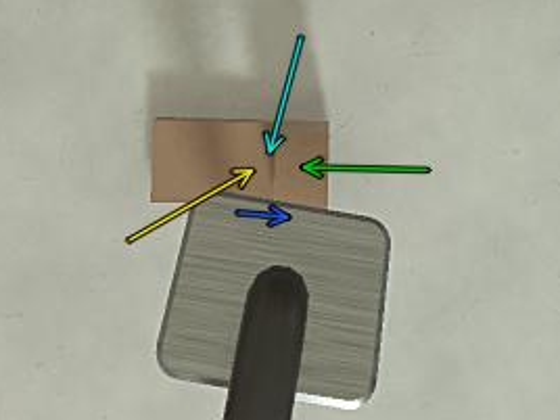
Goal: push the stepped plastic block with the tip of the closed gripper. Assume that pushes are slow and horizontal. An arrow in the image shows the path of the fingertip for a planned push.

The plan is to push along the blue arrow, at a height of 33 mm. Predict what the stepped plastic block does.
It slides, and turns counterclockwise by about 10° (seen from above).

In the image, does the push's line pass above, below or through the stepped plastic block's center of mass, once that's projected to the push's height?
Below it

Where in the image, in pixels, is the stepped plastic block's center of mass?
[265, 164]

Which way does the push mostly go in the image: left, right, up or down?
right

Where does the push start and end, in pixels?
From [237, 212] to [287, 217]
